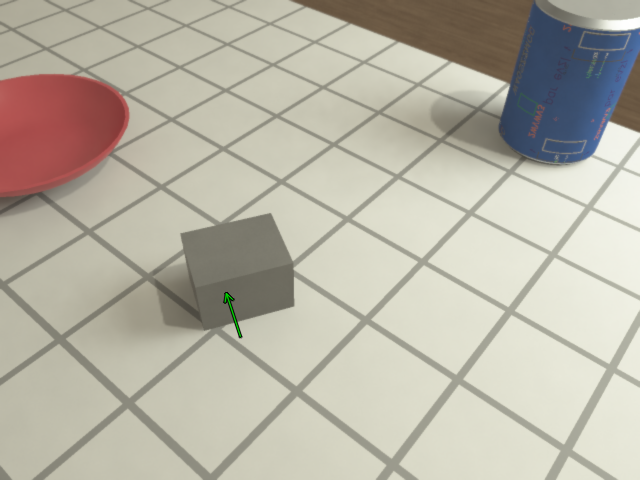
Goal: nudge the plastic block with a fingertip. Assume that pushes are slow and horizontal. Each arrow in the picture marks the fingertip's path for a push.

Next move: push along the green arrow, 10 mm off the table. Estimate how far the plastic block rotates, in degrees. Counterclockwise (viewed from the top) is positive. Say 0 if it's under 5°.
-27
